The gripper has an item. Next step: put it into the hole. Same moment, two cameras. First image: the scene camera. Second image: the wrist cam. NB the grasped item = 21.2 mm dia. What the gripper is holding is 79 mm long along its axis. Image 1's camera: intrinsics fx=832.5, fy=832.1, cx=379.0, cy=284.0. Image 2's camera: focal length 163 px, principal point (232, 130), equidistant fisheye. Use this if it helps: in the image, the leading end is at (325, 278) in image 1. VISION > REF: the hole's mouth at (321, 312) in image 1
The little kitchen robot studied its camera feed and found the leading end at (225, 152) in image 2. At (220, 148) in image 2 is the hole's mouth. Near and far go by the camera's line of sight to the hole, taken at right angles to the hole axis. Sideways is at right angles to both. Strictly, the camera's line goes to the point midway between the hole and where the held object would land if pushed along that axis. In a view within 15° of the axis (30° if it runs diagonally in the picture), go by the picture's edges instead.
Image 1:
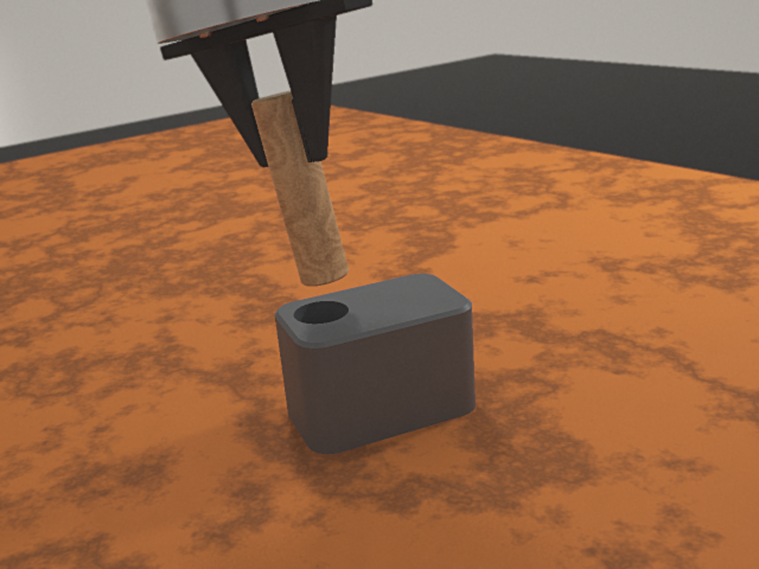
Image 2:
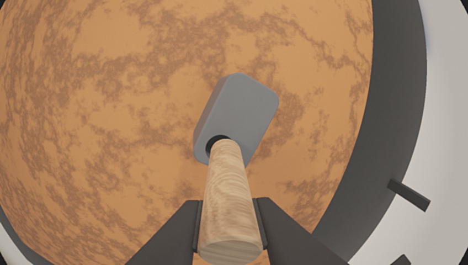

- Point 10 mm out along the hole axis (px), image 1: (318, 290)
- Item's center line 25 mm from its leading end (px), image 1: (310, 222)
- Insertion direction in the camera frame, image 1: [0.08, 0.92, 0.38]
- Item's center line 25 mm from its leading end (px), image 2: (226, 170)
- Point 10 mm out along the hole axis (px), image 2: (222, 153)
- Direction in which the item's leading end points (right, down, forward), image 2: [-0.06, -0.31, 0.95]
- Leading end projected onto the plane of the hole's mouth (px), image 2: (222, 145)
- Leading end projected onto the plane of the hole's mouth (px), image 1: (329, 310)
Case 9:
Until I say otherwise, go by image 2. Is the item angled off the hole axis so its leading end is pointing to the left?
No
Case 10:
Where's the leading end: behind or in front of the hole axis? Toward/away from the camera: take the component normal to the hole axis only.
In front
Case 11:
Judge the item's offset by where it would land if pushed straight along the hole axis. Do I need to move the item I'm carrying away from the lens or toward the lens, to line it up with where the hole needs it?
I need to move it away from the lens.
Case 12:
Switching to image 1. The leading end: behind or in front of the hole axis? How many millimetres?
Behind, 1.0 mm
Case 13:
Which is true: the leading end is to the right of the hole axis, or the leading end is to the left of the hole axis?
Right
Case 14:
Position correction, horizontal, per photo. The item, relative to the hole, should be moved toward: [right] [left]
Left
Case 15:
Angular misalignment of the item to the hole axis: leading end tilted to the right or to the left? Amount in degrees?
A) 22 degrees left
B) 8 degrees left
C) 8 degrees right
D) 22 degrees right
C
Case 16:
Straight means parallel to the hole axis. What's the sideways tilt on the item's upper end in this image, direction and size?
Left, 8°
